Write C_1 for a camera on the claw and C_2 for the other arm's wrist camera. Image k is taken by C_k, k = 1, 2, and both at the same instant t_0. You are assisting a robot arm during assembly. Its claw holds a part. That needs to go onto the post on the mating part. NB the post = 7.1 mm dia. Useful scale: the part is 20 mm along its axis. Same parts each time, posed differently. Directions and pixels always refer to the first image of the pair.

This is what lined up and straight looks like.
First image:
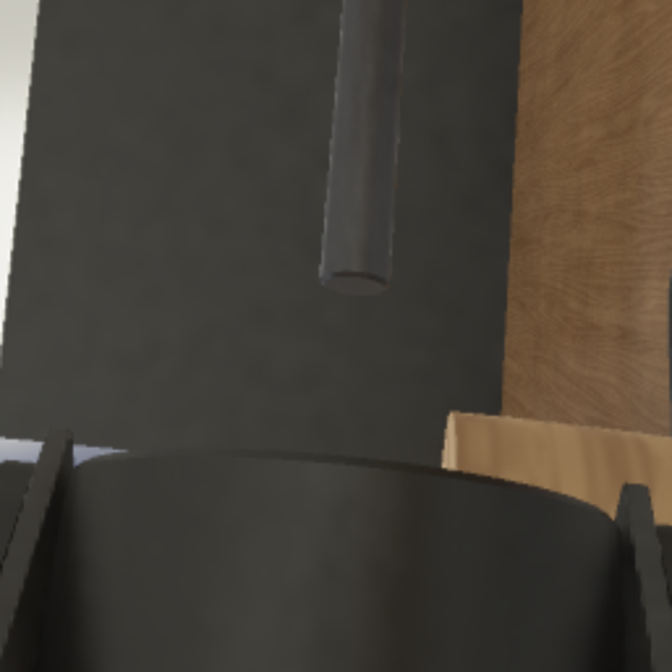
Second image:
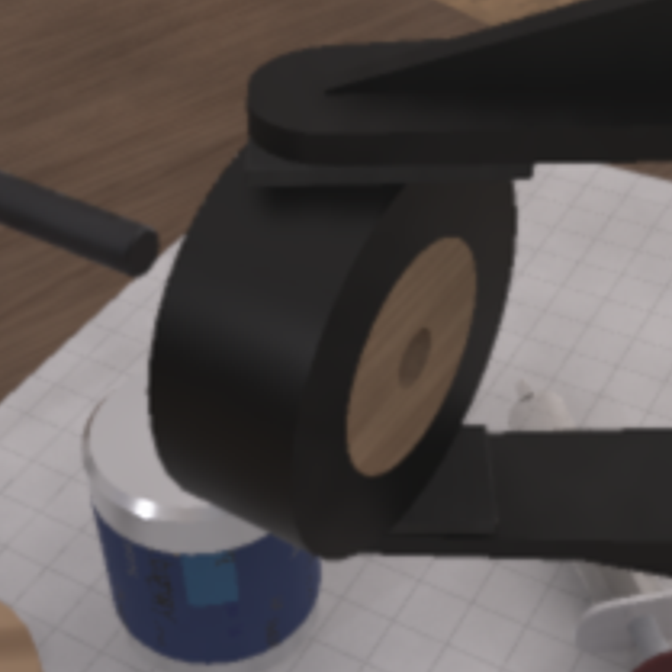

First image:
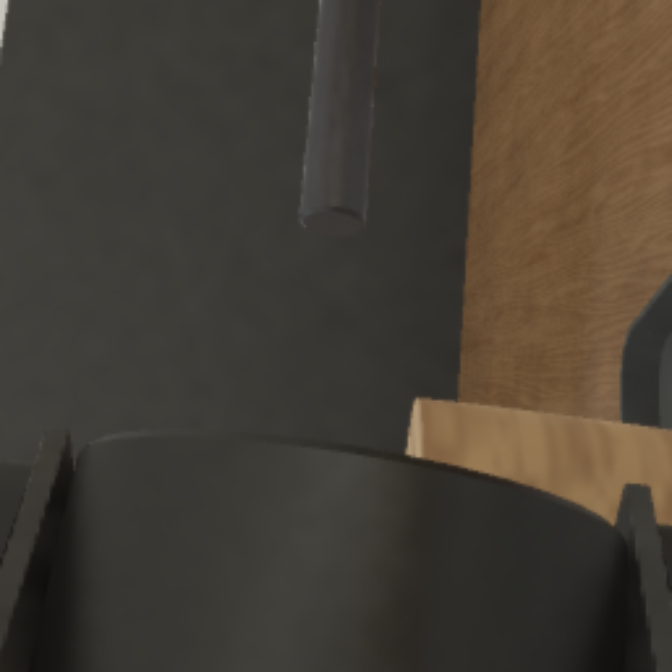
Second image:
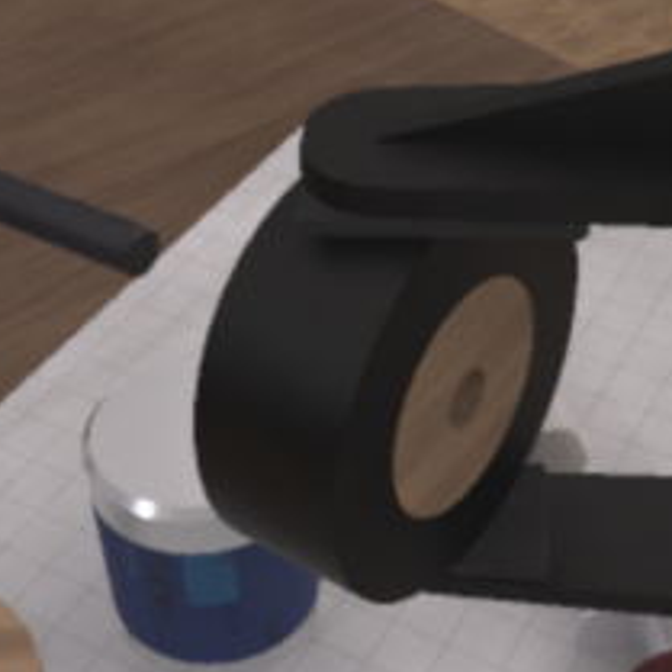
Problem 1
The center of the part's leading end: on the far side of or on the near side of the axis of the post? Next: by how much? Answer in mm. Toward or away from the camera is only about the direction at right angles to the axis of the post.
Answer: 0 mm

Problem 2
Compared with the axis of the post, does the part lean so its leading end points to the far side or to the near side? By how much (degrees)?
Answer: 4° to the near side

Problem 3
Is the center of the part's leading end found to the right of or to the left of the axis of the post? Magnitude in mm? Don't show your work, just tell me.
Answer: 3 mm right

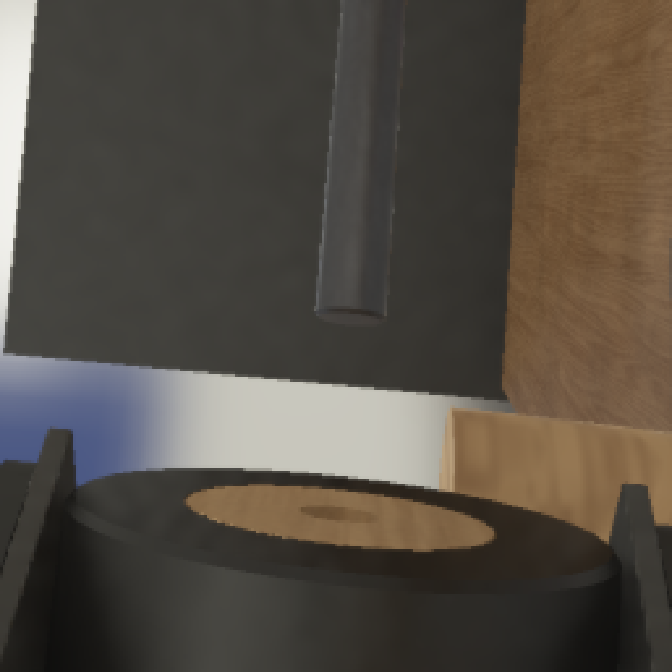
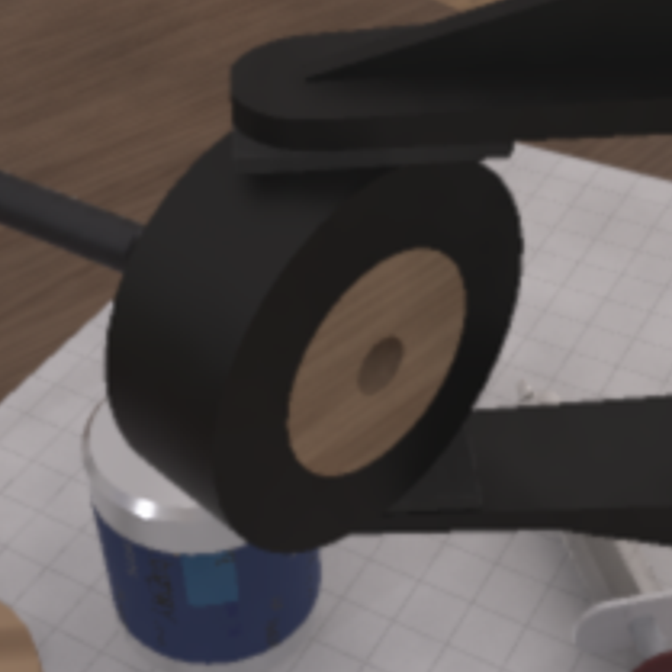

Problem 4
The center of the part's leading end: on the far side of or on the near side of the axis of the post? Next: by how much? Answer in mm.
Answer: 1 mm to the near side

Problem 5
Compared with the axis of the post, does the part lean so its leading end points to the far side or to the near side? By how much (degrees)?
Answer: 13° to the near side

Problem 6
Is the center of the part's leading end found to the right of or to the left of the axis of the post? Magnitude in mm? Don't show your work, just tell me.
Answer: 0 mm
